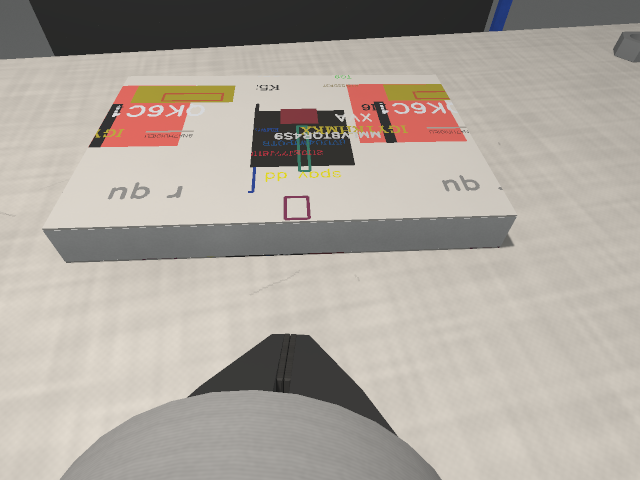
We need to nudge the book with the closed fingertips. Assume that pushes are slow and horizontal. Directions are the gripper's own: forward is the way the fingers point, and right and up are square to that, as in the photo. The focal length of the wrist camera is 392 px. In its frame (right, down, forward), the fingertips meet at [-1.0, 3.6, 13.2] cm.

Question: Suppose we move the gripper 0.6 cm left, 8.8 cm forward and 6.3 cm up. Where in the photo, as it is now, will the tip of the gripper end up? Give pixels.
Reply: [292, 155]

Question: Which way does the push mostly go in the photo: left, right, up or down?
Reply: up

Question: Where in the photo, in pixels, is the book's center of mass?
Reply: [287, 150]

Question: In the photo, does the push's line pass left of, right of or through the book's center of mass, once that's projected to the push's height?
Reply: Through it

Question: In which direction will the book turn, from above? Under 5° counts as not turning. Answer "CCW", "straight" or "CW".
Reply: straight
